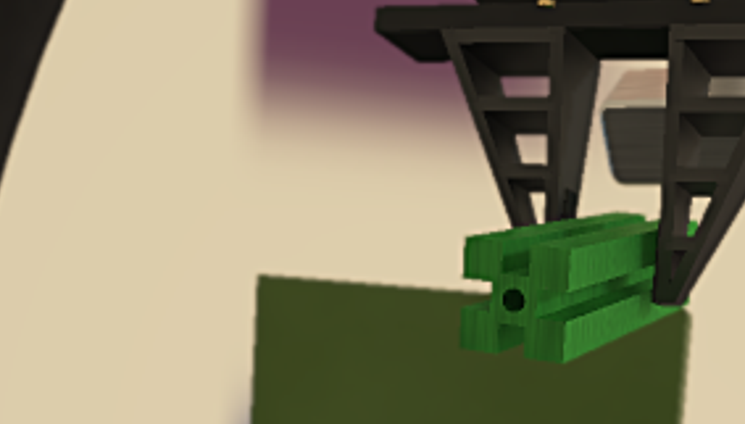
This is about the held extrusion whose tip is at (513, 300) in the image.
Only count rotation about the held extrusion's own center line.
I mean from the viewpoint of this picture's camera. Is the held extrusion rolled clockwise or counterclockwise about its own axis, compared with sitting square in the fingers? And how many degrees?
Clockwise, 4.5 degrees
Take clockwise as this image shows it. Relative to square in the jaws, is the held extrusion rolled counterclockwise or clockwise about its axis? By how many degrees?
Clockwise, 4.5 degrees
